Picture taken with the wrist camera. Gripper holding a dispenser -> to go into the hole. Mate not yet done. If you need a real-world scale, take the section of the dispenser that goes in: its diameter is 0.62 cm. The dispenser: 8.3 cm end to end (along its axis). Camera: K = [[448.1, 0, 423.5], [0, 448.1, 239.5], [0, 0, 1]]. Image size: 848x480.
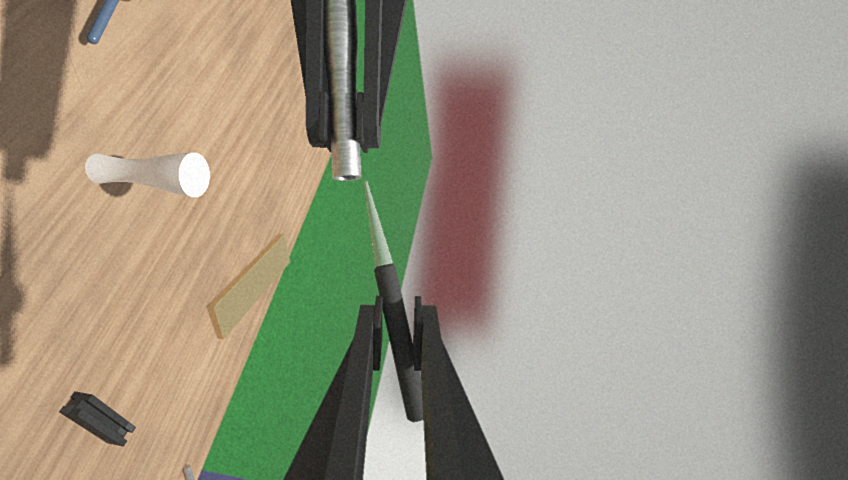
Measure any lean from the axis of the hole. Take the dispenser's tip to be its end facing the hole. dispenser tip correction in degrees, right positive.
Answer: 9
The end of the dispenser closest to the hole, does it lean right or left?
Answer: It leans left.
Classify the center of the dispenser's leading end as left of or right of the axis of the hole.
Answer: right
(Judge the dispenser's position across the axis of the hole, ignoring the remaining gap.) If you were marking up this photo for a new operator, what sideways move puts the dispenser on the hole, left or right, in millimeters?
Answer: Left, 6.3 mm
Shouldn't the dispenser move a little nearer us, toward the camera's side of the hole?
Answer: No
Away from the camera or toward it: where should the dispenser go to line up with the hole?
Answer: Away from it
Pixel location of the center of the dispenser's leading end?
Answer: (365, 181)
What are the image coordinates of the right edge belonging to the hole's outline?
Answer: (357, 177)
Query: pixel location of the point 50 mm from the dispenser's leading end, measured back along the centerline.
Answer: (396, 322)
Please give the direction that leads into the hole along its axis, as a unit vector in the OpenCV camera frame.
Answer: [-0.06, -1.00, 0.07]
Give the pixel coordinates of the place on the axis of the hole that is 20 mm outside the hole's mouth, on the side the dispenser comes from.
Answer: (349, 233)
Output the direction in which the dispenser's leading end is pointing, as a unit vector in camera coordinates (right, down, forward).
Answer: [-0.22, -0.97, 0.06]
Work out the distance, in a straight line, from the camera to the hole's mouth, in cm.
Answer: 16.4 cm
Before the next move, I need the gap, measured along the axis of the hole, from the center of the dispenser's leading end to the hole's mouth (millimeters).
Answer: 2.7 mm
